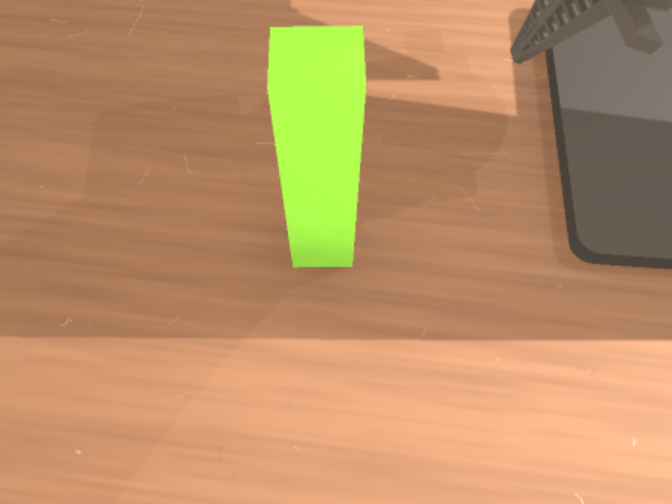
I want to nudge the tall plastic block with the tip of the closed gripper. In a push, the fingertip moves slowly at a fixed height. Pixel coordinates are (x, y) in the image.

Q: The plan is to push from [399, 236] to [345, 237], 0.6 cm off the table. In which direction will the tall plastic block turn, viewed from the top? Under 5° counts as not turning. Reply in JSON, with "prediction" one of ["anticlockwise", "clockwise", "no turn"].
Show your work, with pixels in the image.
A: In the image, it goes mostly left.
The center of mass is at [320, 172]. Projected to the push's height, it's at [322, 237].
The push's line passes through the center of mass.
Pushing left, through the center of mass, slides it with almost no turn.
Answer: {"prediction": "no turn"}
